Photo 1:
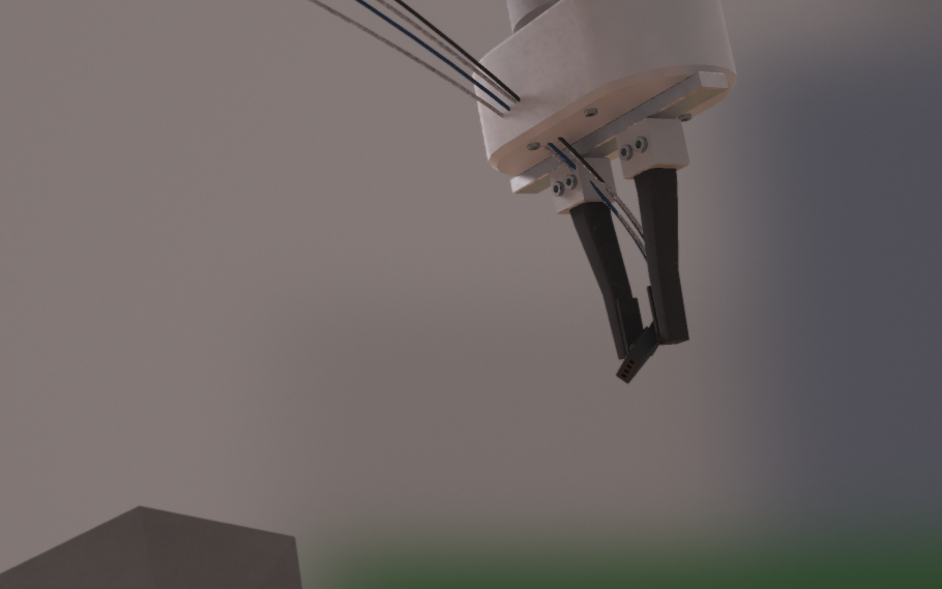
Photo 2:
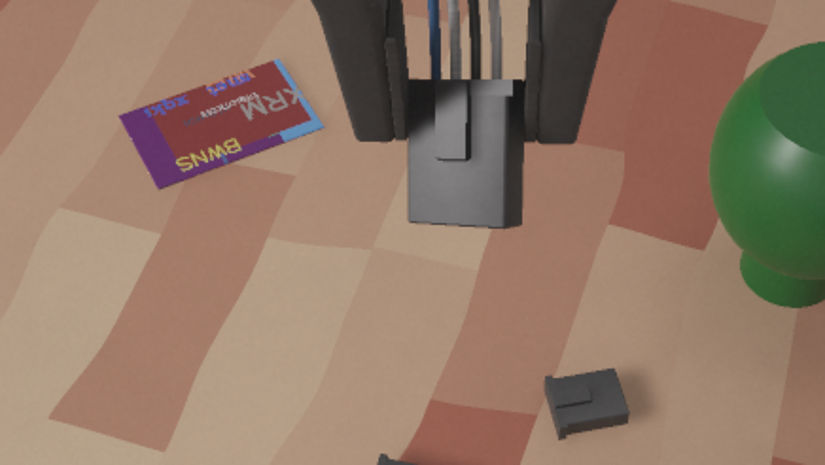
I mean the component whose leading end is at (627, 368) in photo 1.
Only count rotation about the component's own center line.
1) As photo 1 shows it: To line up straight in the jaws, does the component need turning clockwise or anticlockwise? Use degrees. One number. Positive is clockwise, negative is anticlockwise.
26.2

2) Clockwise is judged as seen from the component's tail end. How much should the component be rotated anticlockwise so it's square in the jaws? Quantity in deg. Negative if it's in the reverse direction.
26.2

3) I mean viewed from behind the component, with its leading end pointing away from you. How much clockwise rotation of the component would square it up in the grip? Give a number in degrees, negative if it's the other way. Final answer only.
-26.2
